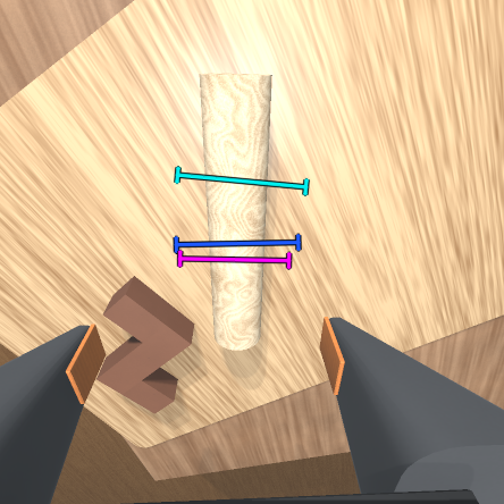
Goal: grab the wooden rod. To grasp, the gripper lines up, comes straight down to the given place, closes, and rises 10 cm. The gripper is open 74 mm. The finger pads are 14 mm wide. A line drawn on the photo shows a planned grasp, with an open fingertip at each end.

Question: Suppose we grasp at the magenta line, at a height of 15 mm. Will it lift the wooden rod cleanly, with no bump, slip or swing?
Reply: Yes
